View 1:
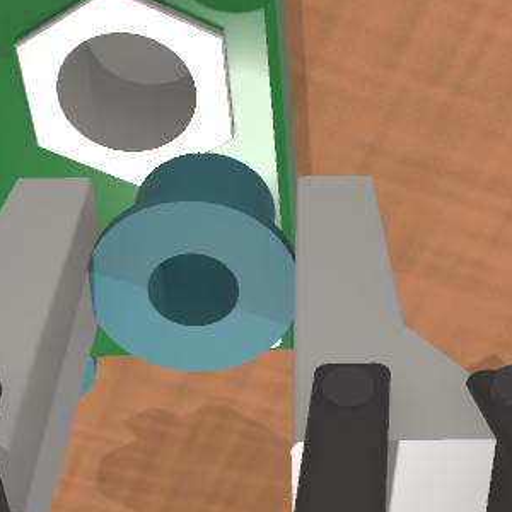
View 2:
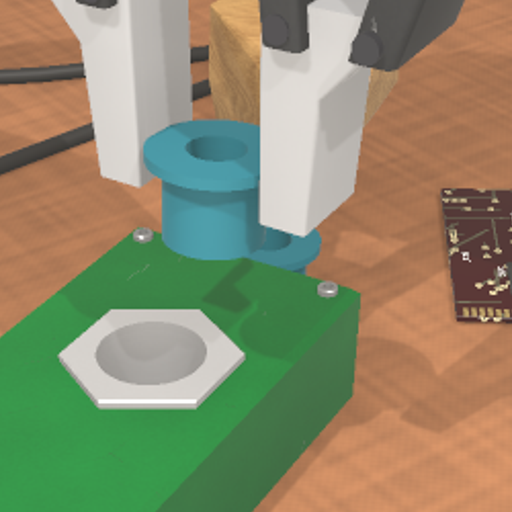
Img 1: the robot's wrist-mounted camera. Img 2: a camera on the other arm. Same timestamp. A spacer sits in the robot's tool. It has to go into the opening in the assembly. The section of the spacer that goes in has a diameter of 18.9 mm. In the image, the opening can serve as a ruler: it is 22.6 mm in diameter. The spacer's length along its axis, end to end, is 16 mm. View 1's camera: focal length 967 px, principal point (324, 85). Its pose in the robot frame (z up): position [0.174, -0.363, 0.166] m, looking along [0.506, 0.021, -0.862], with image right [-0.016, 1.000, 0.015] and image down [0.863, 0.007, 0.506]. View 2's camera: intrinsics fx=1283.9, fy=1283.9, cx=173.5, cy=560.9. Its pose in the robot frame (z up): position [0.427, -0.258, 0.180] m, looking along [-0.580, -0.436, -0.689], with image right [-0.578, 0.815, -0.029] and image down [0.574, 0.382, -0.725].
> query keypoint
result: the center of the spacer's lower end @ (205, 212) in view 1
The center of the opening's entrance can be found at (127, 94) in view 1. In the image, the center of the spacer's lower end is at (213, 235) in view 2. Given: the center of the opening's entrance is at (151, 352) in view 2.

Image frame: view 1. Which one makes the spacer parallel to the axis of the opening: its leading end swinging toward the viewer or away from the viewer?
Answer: toward
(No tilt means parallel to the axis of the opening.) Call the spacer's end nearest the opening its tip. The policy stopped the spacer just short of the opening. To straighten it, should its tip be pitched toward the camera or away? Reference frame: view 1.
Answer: Its tip should be pitched toward the camera.
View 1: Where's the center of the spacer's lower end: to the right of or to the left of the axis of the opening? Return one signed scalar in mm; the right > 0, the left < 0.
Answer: 14.9
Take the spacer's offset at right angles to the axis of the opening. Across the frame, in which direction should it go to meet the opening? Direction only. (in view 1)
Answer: left
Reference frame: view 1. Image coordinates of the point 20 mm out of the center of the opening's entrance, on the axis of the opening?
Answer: (104, 165)
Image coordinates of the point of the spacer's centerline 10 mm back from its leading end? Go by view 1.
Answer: (198, 258)
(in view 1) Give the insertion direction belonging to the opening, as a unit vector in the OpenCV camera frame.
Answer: [-0.01, -0.51, 0.86]
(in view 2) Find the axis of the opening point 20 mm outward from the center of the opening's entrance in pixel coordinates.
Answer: (146, 265)
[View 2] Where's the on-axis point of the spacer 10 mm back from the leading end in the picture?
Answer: (215, 183)
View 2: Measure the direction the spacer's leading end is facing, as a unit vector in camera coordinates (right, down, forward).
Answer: [-0.01, 0.76, 0.65]
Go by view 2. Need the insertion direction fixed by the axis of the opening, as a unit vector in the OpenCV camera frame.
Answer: [0.03, 0.72, 0.69]
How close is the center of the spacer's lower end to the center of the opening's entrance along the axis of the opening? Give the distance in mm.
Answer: 30.9 mm
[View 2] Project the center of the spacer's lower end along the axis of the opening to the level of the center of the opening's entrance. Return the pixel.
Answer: (214, 376)
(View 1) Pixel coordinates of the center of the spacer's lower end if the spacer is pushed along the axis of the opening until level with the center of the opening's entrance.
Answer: (222, 94)
